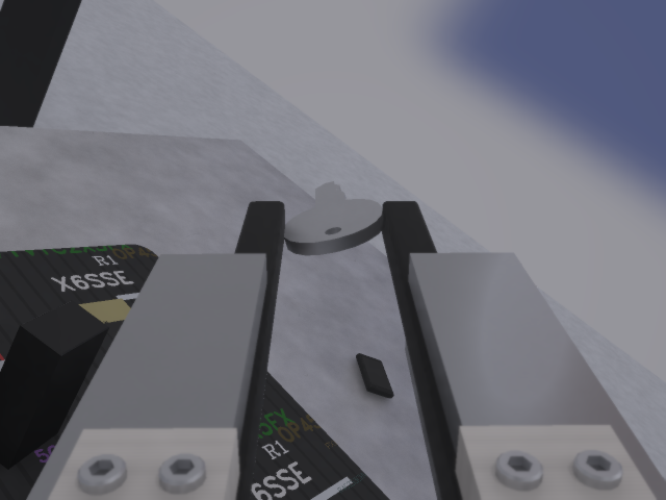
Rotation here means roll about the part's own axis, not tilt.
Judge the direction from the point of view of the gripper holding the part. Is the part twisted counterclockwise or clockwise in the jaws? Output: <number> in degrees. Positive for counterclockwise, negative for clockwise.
13
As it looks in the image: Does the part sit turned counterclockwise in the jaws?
yes
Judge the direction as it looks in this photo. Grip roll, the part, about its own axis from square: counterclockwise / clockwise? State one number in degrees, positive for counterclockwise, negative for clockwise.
13
